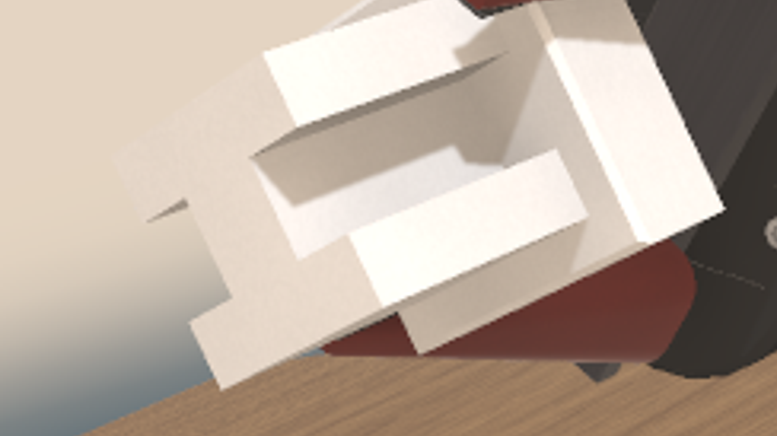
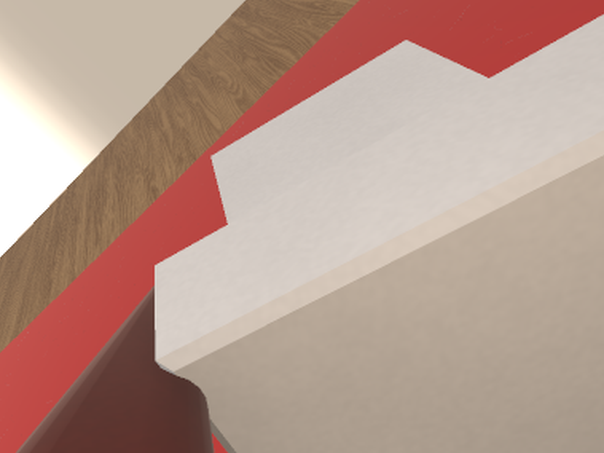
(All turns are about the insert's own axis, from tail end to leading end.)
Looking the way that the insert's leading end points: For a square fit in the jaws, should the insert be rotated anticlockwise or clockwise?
Clockwise
